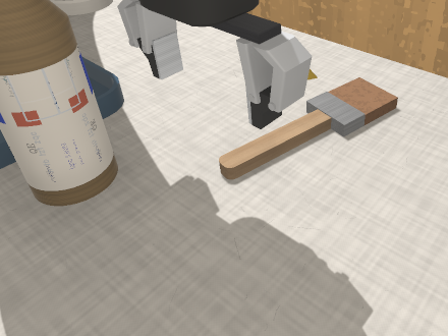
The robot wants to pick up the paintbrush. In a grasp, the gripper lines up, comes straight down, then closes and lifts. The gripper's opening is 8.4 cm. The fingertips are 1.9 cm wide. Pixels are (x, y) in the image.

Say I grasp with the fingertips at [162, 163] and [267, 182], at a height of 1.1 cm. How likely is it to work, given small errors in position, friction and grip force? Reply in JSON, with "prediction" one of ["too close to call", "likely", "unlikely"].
{"prediction": "unlikely"}
